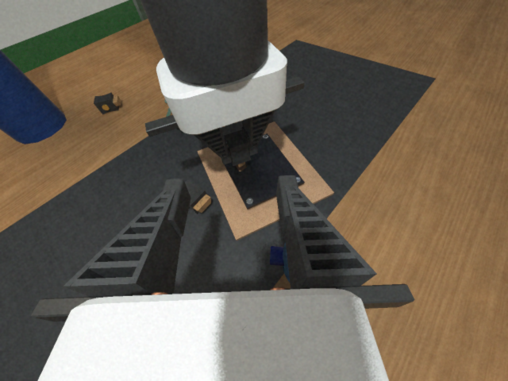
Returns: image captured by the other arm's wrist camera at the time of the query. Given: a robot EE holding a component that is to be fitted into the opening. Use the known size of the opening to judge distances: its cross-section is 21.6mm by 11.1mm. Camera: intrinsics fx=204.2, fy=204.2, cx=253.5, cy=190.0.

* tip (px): (239, 160)
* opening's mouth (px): (240, 163)
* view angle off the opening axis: 41°
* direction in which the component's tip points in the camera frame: [0.07, 0.56, 0.83]
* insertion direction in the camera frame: [0.08, 0.54, 0.84]
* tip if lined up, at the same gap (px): (239, 159)
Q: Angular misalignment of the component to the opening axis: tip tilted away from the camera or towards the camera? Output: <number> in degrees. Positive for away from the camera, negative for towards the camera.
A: -1
